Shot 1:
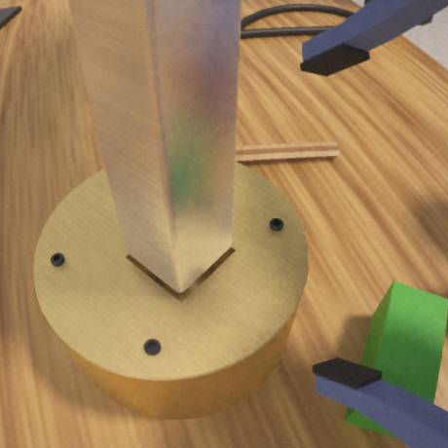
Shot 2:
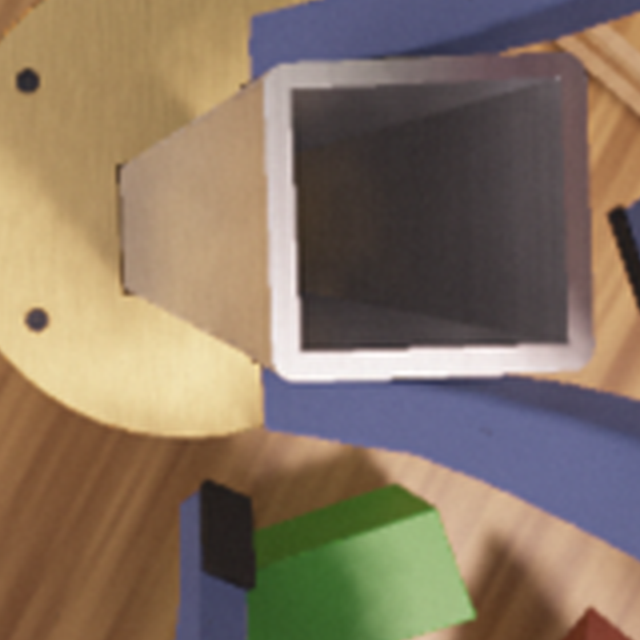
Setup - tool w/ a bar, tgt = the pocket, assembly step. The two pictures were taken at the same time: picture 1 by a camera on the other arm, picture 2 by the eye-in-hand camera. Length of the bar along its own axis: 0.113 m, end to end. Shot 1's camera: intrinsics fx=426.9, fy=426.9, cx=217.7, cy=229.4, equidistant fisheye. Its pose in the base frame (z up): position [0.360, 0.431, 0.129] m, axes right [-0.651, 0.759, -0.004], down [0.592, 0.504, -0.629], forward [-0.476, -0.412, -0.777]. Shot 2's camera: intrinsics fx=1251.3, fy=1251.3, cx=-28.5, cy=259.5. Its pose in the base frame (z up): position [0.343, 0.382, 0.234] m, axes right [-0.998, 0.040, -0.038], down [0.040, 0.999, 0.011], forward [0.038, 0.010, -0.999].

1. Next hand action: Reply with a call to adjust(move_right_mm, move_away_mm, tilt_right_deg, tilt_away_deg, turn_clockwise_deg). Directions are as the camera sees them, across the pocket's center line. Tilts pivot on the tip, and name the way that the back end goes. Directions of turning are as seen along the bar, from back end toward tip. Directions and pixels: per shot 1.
adjust(0.1, 0.0, 0, 0, 0)
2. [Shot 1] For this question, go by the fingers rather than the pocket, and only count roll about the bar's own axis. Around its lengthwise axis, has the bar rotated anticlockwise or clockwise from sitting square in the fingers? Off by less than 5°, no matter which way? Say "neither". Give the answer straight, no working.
neither
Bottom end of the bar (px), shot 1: (178, 246)
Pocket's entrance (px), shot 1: (180, 253)
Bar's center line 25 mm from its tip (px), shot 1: (171, 176)
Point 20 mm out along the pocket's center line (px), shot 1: (173, 201)
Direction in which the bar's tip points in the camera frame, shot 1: [0.00, 0.62, 0.78]
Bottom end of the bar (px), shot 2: (187, 226)
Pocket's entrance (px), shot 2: (185, 227)
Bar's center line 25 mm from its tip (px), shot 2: (212, 225)
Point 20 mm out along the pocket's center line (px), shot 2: (204, 225)
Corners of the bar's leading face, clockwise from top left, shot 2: (119, 164), (251, 158), (255, 289), (124, 294)
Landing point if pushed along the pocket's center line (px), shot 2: (185, 226)
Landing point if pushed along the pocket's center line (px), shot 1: (179, 253)
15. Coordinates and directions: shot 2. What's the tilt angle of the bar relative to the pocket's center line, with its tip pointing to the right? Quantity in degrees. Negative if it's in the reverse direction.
0.0
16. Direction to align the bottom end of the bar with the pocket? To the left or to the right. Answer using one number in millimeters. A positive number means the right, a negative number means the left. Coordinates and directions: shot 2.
0
